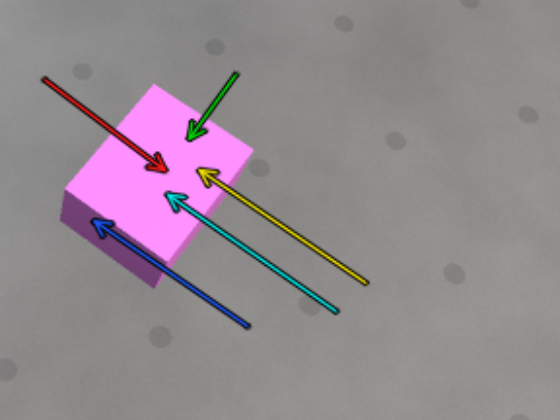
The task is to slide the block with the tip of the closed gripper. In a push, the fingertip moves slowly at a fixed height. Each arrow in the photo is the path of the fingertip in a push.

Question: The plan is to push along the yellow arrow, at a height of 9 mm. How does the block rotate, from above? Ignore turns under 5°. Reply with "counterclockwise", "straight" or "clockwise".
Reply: counterclockwise

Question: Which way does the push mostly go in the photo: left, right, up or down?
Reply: left

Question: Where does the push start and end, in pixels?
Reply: From (366, 283) to (199, 170)
